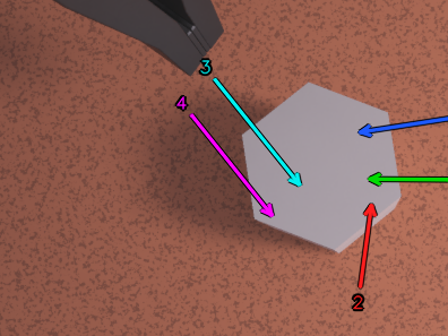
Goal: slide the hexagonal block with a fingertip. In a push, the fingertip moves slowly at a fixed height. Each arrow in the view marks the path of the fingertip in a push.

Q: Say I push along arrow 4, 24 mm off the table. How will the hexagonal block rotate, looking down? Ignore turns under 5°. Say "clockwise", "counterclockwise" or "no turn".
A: counterclockwise
